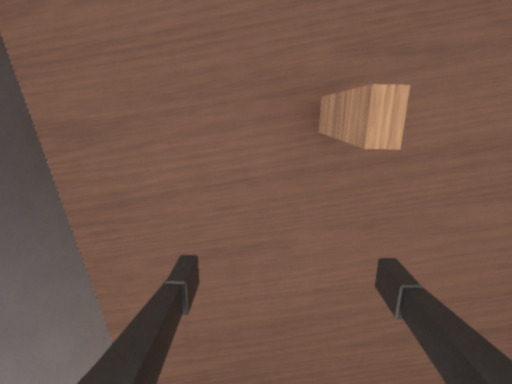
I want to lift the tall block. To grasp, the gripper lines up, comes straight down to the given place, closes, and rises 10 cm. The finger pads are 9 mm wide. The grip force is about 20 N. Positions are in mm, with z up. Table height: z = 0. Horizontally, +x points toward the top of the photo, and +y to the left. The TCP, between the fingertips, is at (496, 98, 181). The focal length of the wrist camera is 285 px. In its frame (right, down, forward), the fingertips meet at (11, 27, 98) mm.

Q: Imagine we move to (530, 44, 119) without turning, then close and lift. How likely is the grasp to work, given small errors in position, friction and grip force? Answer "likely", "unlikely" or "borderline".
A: borderline

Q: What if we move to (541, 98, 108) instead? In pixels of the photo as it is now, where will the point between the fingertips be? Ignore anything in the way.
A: (277, 126)

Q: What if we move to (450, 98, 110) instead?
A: (274, 275)

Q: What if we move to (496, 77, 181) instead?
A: (350, 271)

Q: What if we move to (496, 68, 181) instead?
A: (375, 271)
